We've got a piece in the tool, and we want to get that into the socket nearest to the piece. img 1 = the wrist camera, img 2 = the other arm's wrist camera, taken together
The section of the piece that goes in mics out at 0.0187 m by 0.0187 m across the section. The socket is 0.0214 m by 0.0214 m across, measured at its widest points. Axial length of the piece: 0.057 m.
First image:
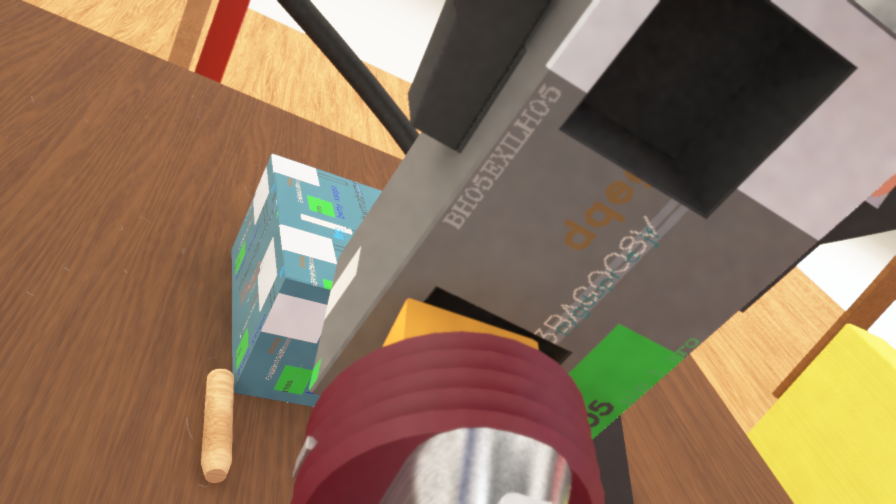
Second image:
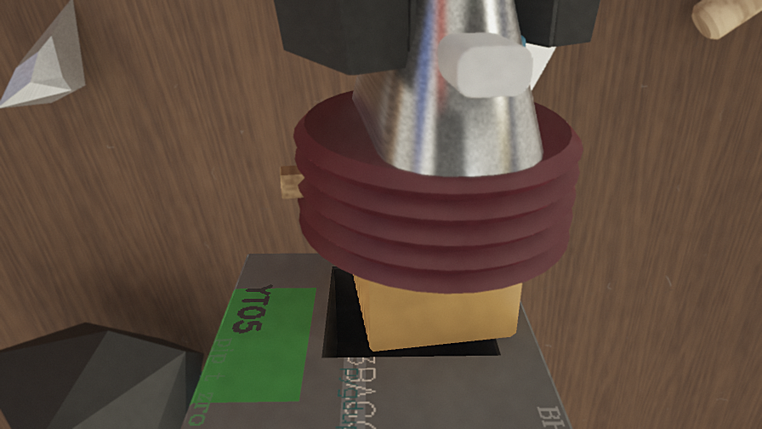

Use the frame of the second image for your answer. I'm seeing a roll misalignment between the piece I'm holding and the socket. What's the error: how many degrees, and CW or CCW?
8° CCW
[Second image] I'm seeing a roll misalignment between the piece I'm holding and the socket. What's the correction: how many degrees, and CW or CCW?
8° CW
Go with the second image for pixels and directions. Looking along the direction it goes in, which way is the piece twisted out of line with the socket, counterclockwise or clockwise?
It's twisted 8° counterclockwise out of line.
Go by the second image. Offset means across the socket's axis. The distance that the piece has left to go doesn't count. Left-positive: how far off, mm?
-2.8 mm
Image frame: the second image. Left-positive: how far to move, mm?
2.8 mm
